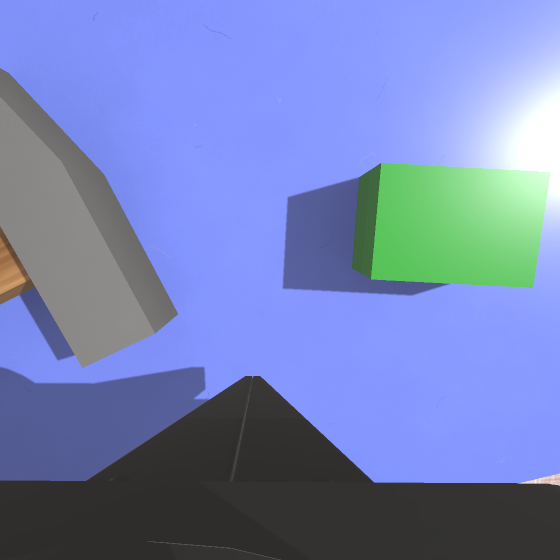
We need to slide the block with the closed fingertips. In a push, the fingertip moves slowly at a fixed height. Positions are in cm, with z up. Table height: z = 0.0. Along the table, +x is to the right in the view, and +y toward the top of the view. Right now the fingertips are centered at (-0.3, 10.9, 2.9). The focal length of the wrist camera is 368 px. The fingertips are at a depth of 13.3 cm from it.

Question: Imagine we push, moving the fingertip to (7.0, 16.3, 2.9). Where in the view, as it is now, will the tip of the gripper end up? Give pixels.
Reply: (466, 238)

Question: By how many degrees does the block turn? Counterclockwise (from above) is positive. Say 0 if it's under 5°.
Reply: 0
